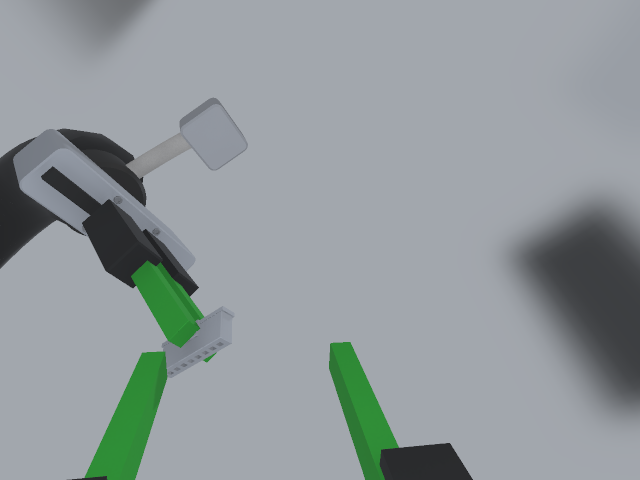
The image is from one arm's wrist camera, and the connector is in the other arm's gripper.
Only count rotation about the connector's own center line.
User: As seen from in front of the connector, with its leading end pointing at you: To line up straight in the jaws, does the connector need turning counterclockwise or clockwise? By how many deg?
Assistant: Clockwise, 11 degrees

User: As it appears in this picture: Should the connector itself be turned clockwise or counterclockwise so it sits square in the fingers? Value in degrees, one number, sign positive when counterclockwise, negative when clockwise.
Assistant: -11

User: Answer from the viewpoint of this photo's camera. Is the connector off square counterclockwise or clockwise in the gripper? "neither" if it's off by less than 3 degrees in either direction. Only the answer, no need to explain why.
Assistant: Counterclockwise
